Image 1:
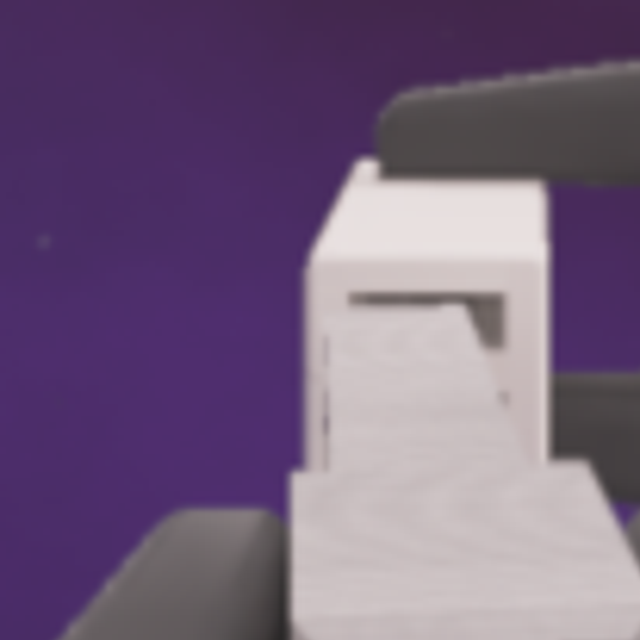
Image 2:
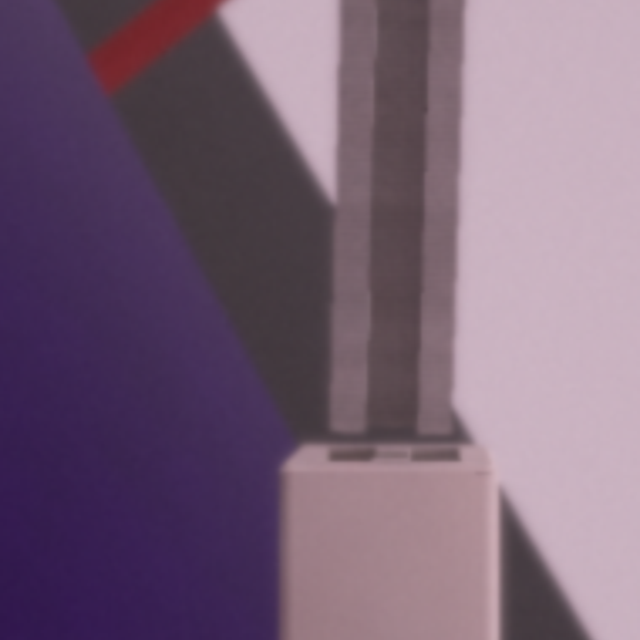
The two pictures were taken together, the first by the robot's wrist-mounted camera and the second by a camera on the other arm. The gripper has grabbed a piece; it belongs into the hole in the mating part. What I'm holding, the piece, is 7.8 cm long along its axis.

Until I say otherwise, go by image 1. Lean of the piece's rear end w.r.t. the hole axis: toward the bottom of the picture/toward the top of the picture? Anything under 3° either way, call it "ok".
ok
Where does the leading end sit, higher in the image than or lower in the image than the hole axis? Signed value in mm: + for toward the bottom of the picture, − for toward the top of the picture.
0.0
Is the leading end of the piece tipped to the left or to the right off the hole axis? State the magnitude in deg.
left, 5°
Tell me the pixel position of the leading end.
[394, 378]
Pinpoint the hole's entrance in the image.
[427, 371]
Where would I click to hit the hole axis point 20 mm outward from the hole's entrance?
[413, 446]
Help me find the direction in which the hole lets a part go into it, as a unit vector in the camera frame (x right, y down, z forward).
[-0.01, 0.04, 1.00]
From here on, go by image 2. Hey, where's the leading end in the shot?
[392, 422]
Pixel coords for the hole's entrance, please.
[391, 454]
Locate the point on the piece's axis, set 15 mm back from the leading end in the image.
[397, 224]
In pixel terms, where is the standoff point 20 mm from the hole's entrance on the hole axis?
[391, 184]
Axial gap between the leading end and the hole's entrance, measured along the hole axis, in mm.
2.2 mm
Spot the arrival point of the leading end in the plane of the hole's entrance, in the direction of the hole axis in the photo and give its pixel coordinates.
[392, 451]
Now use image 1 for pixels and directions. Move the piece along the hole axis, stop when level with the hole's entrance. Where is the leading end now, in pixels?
[396, 371]
